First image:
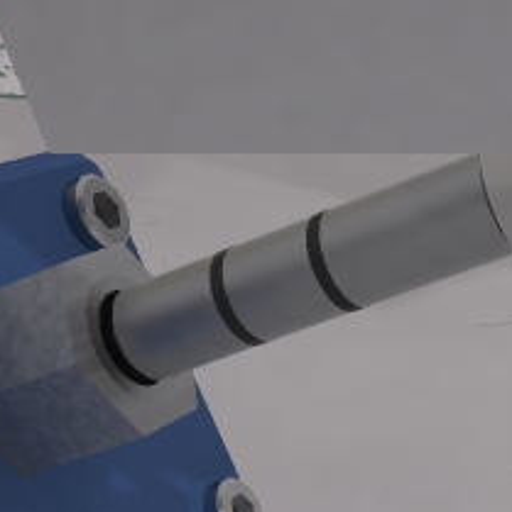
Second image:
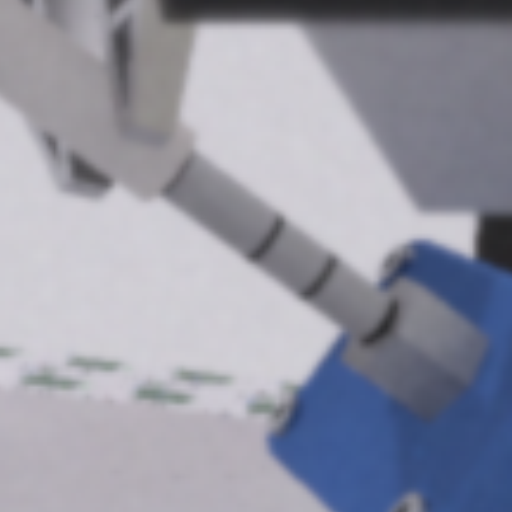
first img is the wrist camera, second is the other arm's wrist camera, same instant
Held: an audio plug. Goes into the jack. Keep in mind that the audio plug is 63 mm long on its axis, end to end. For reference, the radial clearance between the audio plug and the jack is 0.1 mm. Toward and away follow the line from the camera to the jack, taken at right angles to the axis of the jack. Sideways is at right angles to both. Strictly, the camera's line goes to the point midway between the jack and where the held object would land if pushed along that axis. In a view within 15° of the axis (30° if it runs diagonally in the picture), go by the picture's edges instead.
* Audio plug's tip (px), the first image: [134, 337]
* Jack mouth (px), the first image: [133, 338]
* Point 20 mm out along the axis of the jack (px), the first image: [380, 246]
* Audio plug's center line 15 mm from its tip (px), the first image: [317, 269]
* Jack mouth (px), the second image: [379, 322]
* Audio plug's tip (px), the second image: [378, 322]
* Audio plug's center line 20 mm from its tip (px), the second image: [241, 220]
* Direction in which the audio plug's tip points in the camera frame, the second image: [0.74, 0.54, 0.40]
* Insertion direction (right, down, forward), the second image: [0.74, 0.54, 0.40]
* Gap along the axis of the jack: 0 mm
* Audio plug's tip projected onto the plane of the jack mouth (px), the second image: [379, 322]
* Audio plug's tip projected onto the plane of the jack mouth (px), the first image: [133, 338]

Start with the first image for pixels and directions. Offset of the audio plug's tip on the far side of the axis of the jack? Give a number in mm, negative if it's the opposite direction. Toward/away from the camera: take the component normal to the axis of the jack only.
0

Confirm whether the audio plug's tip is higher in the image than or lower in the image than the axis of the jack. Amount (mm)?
0 mm

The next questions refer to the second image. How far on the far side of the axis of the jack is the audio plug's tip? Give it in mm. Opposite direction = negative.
0
